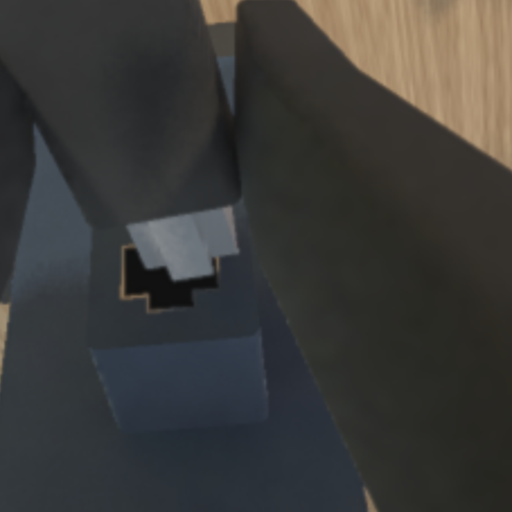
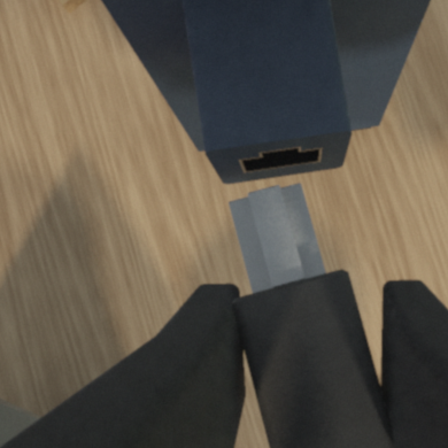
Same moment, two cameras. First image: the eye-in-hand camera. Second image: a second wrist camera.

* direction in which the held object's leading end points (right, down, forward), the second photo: [-0.27, -0.96, 0.08]
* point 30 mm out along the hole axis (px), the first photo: (136, 112)
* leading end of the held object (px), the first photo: (190, 239)
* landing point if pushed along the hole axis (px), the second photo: (261, 164)
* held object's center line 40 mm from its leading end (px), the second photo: (333, 441)
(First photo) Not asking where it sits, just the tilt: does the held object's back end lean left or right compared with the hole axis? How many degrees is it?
left, 6 deg
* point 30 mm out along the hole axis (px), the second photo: (310, 346)
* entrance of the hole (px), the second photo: (281, 160)
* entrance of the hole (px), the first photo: (170, 267)
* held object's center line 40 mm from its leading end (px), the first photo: (101, 12)
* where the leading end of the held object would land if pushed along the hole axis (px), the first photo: (194, 262)
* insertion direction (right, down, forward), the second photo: [-0.16, -0.99, 0.06]
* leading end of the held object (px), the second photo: (266, 196)
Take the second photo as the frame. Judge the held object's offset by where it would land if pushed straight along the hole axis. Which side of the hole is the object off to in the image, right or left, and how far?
Left, 3 mm
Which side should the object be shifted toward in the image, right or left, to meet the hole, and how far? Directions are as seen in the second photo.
Right, 3 mm
